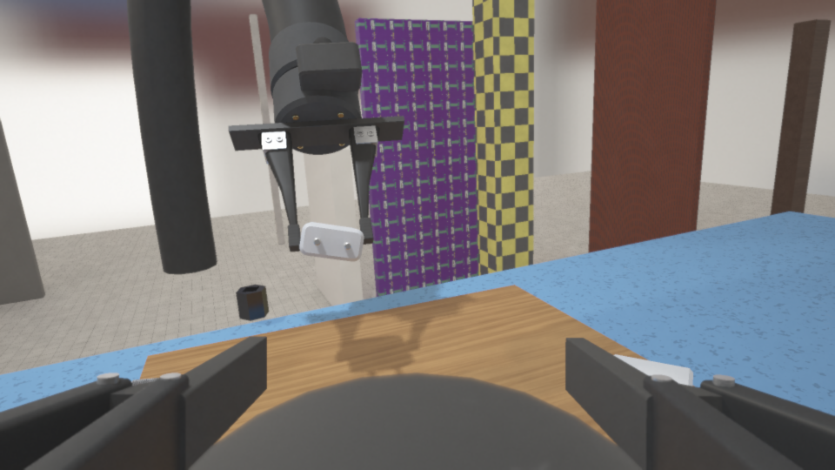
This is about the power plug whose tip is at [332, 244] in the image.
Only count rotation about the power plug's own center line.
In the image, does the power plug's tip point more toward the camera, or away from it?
toward

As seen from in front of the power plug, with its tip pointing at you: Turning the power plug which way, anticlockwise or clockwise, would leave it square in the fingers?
anticlockwise

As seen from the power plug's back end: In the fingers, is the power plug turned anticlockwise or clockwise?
anticlockwise

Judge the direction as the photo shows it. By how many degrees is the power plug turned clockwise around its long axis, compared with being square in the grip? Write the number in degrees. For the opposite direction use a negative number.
+14
